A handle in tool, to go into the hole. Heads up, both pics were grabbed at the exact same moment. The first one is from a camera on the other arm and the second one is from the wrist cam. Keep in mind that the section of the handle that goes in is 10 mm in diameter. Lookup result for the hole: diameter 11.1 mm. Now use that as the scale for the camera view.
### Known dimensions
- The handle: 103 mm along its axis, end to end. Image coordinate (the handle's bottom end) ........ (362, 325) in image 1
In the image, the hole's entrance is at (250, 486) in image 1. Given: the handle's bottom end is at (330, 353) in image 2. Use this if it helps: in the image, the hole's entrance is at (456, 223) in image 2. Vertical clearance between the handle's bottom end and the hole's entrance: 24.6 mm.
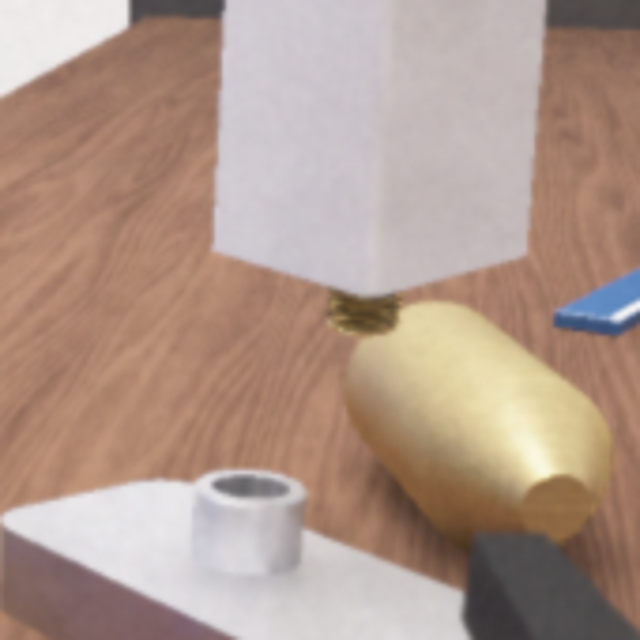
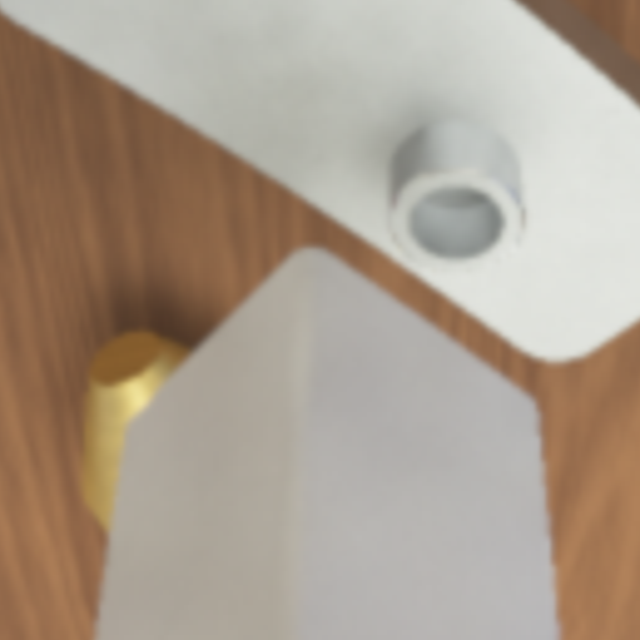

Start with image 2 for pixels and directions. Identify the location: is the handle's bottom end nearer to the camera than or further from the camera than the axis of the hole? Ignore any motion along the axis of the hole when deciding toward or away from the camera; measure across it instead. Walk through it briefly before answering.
Image 2: leading end at (330, 353), hole at (456, 223)
Image 1: leading end at (362, 325), hole at (250, 486)
Let g be the gap along the axis, d the offset away from image 2's camera, and s the offset to the right in image 2
s ≈ -13.3 mm
In image 2 it looks 13.1 mm out along the axis: 0.6 g + 0.8 d + 0.05 s = 13.1
In image 1 it looks 22.7 mm out along the axis: 0.95 g + 0.31 d + 0.02 s = 22.7
Solving: g = 24.6 mm, d = -1.2 mm
Answer: Nearer
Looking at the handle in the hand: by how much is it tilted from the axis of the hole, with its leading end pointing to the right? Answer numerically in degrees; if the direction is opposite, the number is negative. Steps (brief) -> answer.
Leading end at (330, 353)
30 mm back along its center line: (324, 562)
If it were straight, that would be at (317, 580)
The difference has a component of 8.3 px to the right
At about 11.33 px/mm, that's 8.3 / 11.33 = 0.7 mm
Its back end leans asin(0.7 / 30) = 1° that way, so its leading end points to the left
Answer: -1
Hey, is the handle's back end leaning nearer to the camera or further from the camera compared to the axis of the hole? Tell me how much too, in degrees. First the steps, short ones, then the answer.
If it were straight, the handle would be seen about 43° from end-on
It's seen about 38° from end-on
Its back end leans 43 - 38 = 5° nearer to the camera, so its leading end points further from the camera
Answer: 5° nearer
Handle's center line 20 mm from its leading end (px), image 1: (371, 179)
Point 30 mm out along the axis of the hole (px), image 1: (265, 278)
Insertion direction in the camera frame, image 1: [0.00, 0.94, 0.33]
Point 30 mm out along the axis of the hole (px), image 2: (462, 401)
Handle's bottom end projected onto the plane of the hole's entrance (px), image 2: (339, 212)
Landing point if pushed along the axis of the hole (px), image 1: (346, 498)
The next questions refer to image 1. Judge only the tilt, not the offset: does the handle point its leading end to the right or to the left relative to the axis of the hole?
Right
